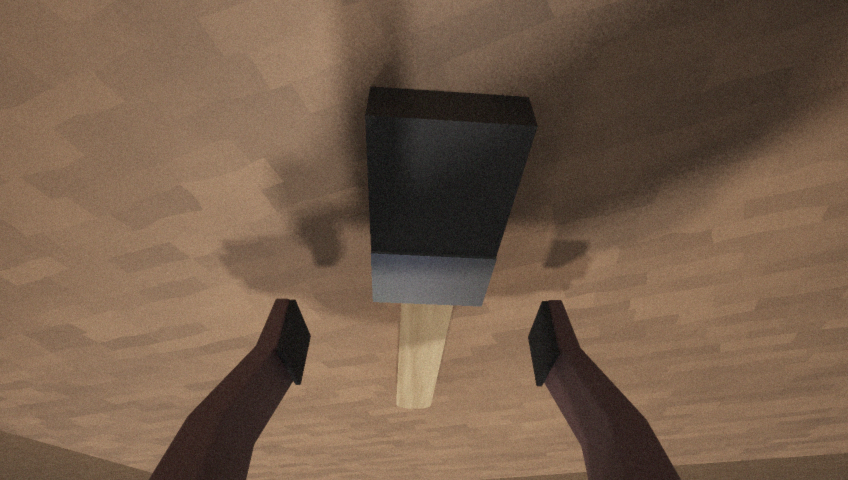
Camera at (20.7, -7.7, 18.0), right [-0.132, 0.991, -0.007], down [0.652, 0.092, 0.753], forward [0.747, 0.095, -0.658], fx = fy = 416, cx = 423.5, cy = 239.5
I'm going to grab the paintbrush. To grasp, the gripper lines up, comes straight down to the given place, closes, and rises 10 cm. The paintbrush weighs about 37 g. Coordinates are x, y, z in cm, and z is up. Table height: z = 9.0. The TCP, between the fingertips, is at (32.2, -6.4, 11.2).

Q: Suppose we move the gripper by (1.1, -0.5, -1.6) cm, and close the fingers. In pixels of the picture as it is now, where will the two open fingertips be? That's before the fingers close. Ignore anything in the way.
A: (302, 293) and (503, 294)

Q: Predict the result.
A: It's held firmly, and lifts cleanly.

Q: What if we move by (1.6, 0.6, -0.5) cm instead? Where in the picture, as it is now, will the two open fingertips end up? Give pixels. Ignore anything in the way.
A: (329, 331) and (534, 332)

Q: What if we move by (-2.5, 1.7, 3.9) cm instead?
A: (339, 423) and (680, 426)

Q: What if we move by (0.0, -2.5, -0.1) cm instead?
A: (225, 309) and (457, 310)

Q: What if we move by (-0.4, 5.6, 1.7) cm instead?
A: (483, 373) and (729, 375)

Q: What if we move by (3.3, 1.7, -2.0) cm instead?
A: (362, 319) and (539, 320)
